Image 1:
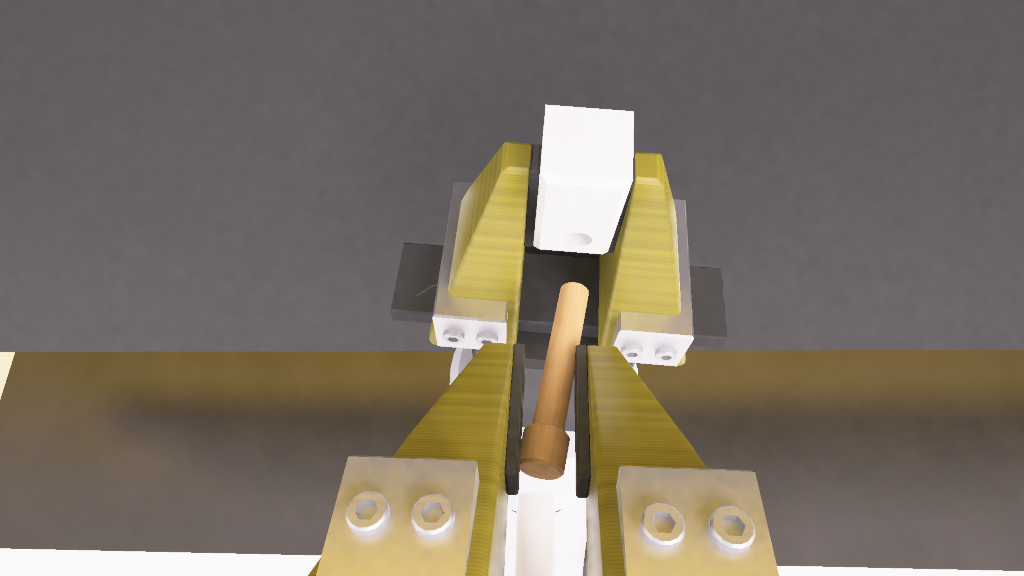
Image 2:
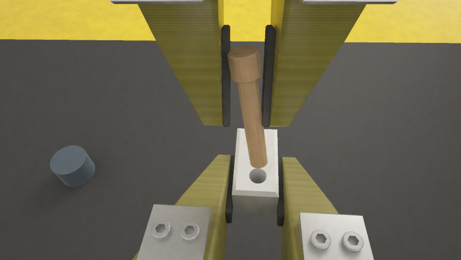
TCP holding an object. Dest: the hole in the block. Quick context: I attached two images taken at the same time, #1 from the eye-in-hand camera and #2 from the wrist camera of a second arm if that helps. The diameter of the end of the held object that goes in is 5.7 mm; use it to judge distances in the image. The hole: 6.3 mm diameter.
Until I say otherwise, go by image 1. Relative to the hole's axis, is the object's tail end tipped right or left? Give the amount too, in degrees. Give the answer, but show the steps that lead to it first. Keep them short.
Tip at (574, 289)
30 mm back along its center line: (548, 424)
If it were straight, that would be at (567, 439)
The difference has a component of 18.5 px left
At about 5.54 px/mm, that's 18.5 / 5.54 = 3.3 mm
Its tail end leans asin(3.3 / 30) = 6° that way, so its tip points right
=> Left, 6°
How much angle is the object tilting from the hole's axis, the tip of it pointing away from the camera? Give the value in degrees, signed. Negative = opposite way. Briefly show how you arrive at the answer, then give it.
If it were straight, the object would be seen about 68° from end-on
It's seen about 54° from end-on
Its tail end leans 68 - 54 = 14° toward the camera, so its tip points away from the camera
=> +14
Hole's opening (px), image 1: (577, 239)
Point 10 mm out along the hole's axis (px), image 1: (574, 284)
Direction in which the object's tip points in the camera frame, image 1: [0.21, -0.79, 0.58]
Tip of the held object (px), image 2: (259, 162)
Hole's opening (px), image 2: (257, 175)
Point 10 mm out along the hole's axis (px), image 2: (258, 160)
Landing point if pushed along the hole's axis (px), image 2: (258, 178)
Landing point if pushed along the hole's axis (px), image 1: (577, 242)
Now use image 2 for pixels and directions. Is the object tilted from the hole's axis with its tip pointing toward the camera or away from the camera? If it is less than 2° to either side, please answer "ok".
Toward
